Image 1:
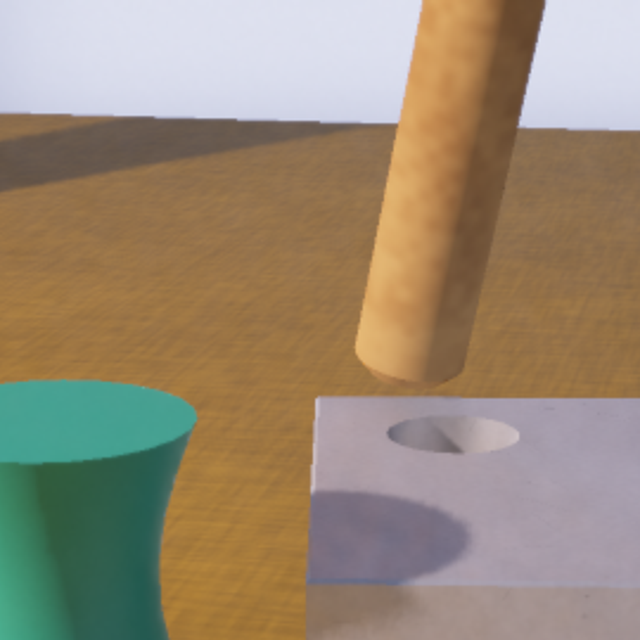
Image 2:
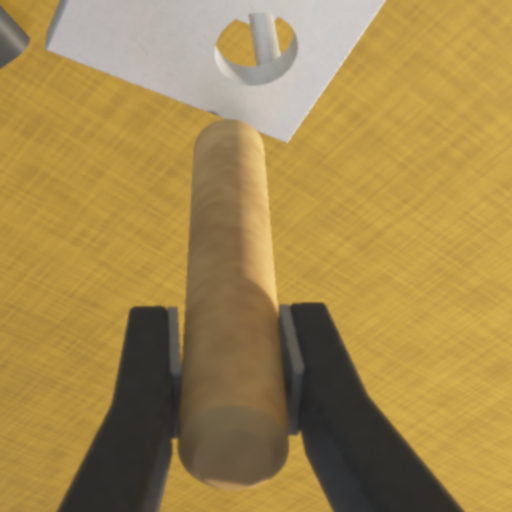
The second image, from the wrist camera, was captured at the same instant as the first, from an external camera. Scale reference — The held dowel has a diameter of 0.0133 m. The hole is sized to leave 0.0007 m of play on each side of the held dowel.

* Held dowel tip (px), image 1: (406, 371)
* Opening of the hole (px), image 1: (453, 433)
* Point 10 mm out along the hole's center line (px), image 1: (455, 346)
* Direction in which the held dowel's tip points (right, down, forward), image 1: [-0.14, 0.85, 0.51]
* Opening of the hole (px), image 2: (256, 50)
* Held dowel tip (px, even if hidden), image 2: (228, 147)
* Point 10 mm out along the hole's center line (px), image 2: (261, 82)
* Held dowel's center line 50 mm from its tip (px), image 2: (230, 288)
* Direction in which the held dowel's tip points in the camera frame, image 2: [0.05, -0.56, 0.82]
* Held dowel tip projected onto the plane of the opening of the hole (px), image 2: (227, 141)
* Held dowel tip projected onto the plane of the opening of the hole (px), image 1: (406, 387)
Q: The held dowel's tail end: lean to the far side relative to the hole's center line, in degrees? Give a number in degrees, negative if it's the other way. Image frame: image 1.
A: -10
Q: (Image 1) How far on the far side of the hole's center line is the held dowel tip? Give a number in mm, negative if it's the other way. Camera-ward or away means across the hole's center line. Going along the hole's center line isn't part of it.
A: 19.4
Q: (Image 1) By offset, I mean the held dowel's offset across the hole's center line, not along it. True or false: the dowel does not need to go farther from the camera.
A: True
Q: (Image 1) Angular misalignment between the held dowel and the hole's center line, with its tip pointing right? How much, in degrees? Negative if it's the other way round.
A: -10
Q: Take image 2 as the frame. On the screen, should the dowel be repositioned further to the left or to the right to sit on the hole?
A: It should be repositioned further to the right.
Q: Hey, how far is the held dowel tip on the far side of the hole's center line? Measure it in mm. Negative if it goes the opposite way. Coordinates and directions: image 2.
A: 18.8
